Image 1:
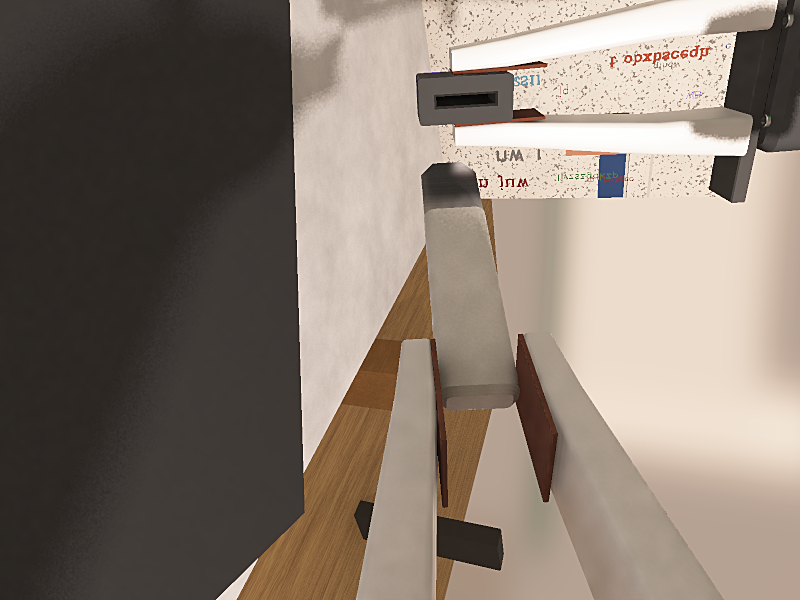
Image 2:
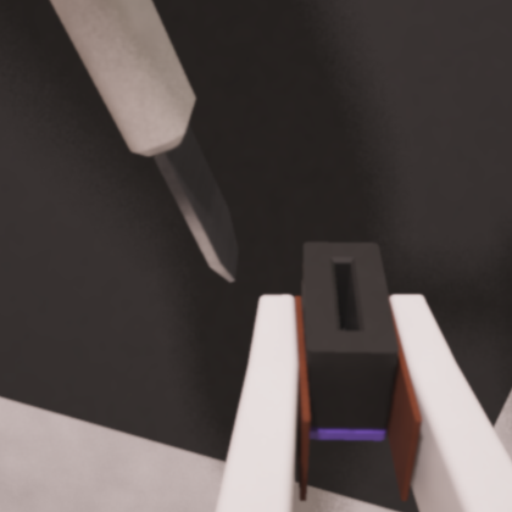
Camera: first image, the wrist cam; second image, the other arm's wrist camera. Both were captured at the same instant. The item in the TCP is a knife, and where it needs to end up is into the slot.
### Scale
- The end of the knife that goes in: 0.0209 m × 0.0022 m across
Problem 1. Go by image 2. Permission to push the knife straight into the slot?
Not yet. Tilt the knife's back end 20 degrees right, pivoting on its leading end. Shift the knife 2.33 cm right and 0.76 cm towards the camera. Then push it straight in.

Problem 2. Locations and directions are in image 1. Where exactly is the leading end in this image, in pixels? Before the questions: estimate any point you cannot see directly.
[446, 163]

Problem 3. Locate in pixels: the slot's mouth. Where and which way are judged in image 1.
[466, 100]

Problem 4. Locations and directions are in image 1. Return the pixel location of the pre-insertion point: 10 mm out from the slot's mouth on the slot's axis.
[469, 104]

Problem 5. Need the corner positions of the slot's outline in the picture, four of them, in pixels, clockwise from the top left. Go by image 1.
[436, 97], [495, 93], [495, 103], [436, 107]

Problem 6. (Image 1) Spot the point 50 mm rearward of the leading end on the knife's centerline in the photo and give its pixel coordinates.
[458, 249]

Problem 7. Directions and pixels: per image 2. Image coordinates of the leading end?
[234, 265]

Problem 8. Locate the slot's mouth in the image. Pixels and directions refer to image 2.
[346, 291]

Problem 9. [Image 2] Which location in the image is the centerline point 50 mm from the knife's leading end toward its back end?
[125, 43]

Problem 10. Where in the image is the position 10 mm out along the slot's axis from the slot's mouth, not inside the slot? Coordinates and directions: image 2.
[349, 250]

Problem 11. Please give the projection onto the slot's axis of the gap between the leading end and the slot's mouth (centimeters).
0.04 cm

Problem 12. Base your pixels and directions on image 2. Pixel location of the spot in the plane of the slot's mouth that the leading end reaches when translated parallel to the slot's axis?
[234, 267]

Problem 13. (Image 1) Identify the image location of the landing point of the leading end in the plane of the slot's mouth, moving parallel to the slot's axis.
[446, 163]

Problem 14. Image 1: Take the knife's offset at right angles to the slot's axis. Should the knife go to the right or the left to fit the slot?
It should go to the right.

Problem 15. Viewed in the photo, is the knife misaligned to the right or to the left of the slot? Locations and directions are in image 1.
Left
